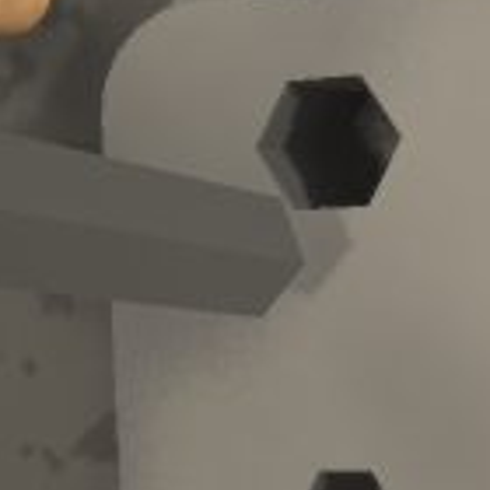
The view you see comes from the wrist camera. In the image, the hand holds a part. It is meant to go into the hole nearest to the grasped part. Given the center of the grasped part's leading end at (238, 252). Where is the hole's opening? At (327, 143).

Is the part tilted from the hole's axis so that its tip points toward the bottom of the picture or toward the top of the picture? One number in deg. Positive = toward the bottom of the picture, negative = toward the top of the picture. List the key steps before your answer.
Tip at (238, 252)
30 mm back along its center line: (74, 223)
If it were straight, that would be at (74, 257)
The difference has a component of 33.3 px toward the top of the picture
At about 13.79 px/mm, that's 33.3 / 13.79 = 2.4 mm
Its rear end leans asin(2.4 / 30) = 5° that way, so its tip points toward the bottom of the picture
Answer: 5
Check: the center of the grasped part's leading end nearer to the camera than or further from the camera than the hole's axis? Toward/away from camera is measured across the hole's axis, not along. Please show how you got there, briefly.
Tip at (238, 252), hole at (327, 143)
Gap along the axis ≈ 15.0 mm
Pushed straight in, it lands at (305, 251)
Its miss has a component of 18.6 px further from the camera
Scale that way ≈ 10.86 px/mm
Offset = 18.6 / 10.86 = 1.7 mm
Answer: Further
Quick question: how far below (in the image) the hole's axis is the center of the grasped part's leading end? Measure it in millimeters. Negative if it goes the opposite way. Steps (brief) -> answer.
Tip at (238, 252), hole at (327, 143)
Gap along the axis ≈ 15.0 mm
Pushed straight in, it lands at (305, 251)
Its miss has a component of 108.8 px toward the bottom of the picture
Scale that way ≈ 11.16 px/mm
Offset = 108.8 / 11.16 = 9.7 mm
Answer: 9.7
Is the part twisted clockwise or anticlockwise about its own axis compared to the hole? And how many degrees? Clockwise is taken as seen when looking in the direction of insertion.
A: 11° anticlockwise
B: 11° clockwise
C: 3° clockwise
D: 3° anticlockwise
B
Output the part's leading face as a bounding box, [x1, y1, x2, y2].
[178, 190, 302, 316]
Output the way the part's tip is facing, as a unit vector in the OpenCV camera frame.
[0.60, 0.10, 0.80]
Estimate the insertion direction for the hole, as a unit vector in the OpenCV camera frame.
[0.60, 0.02, 0.80]
